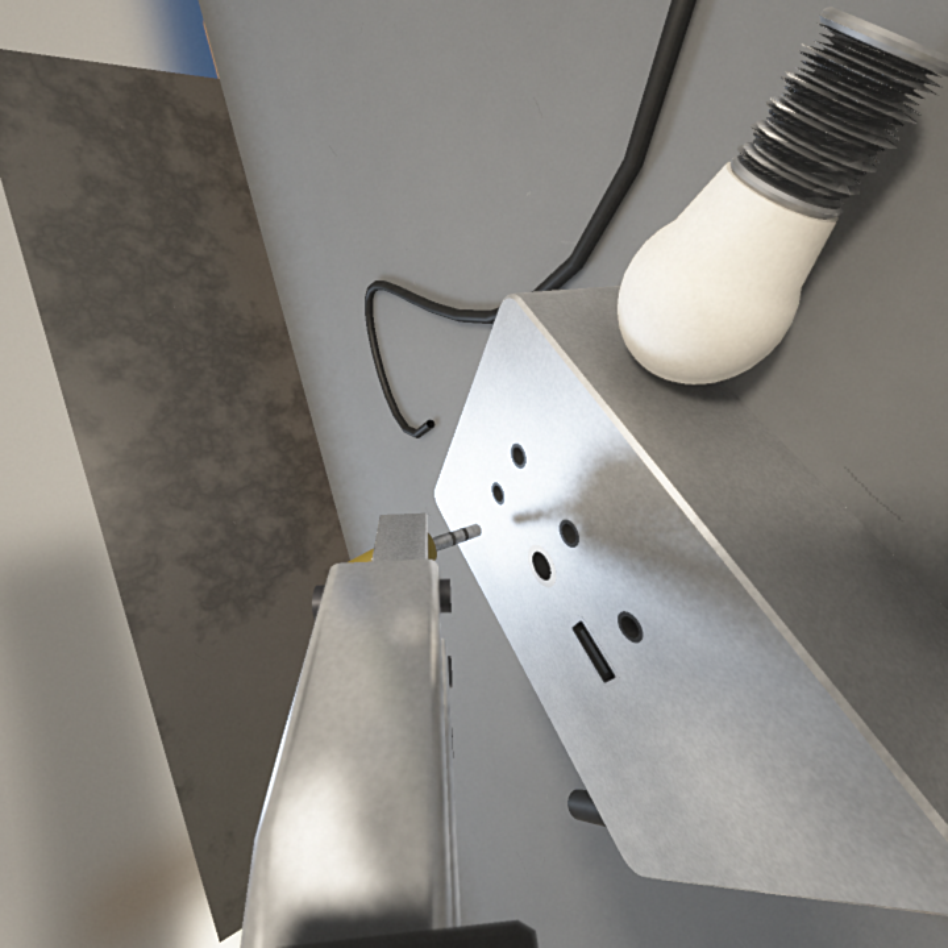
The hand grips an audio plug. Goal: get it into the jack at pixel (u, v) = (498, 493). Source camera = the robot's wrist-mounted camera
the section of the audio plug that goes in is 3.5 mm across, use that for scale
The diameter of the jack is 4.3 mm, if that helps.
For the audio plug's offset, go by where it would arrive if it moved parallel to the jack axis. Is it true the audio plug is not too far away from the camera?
No

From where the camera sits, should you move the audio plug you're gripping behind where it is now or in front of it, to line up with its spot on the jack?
In front

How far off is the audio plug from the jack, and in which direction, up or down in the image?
7.0 mm down

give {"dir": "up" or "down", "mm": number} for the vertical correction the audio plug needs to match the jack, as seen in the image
{"dir": "up", "mm": 7.0}
